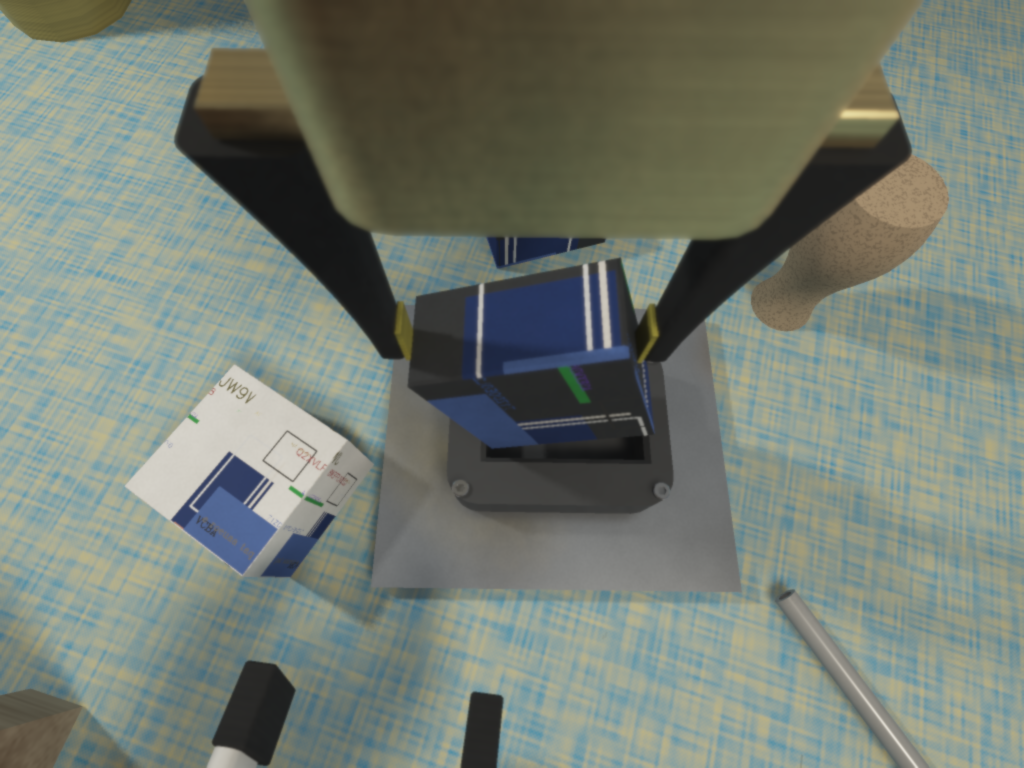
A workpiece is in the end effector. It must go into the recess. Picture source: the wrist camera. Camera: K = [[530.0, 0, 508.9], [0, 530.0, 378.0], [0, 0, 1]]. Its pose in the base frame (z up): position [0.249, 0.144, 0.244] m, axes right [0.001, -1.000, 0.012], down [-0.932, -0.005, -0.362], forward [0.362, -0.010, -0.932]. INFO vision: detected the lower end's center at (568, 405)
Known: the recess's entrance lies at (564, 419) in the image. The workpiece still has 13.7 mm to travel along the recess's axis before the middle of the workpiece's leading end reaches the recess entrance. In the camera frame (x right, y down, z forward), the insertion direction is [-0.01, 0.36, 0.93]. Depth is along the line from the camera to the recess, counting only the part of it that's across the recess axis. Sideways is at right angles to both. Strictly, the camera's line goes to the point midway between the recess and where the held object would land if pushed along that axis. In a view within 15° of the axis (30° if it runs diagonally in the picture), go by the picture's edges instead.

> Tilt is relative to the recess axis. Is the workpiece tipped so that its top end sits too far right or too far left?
left
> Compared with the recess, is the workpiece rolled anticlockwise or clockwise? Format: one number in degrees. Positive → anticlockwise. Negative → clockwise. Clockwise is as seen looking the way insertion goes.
0
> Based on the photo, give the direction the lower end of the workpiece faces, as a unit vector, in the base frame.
[-0.03, -0.34, -0.94]
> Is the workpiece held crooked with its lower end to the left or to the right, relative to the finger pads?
right
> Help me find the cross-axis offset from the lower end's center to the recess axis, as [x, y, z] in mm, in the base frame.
[-1.2, -0.1, 0.0]
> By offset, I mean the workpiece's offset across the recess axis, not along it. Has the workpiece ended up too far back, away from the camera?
Yes
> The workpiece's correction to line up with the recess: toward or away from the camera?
Toward
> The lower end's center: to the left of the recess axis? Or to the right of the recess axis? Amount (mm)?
left, 1 mm
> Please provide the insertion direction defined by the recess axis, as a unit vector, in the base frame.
[0.00, 0.00, -1.00]
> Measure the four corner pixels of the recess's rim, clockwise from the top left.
(487, 381), (639, 383), (645, 458), (485, 456)
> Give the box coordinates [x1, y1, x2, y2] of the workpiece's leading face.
[495, 362, 651, 446]
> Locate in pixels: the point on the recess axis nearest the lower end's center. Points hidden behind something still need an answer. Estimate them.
(568, 408)
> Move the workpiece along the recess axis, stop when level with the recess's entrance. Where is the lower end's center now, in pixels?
(564, 416)
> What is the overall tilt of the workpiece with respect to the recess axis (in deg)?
20 deg
